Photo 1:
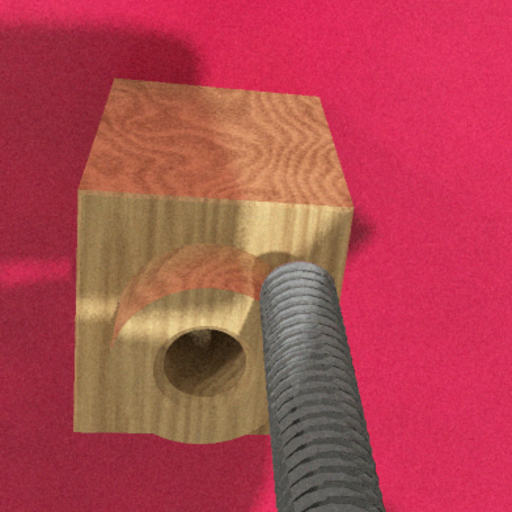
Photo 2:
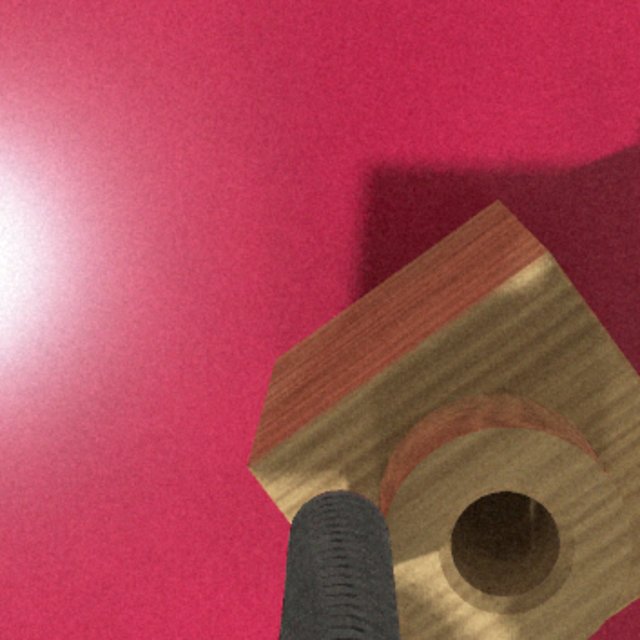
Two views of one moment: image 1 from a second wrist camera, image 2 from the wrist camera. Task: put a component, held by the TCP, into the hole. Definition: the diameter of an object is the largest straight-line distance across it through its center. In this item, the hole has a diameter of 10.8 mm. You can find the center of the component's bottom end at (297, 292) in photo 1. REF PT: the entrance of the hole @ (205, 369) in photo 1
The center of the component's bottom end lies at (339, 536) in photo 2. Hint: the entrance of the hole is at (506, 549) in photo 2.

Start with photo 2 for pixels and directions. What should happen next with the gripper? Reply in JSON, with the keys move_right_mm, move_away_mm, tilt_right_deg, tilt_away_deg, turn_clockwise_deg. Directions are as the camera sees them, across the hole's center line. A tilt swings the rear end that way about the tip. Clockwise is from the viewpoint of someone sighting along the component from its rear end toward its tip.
{"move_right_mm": 16.0, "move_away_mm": 3.6, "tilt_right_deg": -1, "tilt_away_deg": 1, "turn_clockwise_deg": 0}
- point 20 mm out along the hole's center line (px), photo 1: (203, 474)
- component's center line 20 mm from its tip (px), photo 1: (312, 389)
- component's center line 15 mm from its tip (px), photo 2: (339, 600)
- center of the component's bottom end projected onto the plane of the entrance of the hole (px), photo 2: (339, 535)
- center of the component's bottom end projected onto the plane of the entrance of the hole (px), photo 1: (297, 291)
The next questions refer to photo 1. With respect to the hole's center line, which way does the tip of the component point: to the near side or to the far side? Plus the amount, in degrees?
1 degree to the near side
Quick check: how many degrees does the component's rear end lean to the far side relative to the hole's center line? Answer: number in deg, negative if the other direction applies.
1
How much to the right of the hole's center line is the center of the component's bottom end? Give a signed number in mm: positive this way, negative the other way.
12
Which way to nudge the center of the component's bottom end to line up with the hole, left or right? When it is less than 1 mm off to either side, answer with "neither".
left
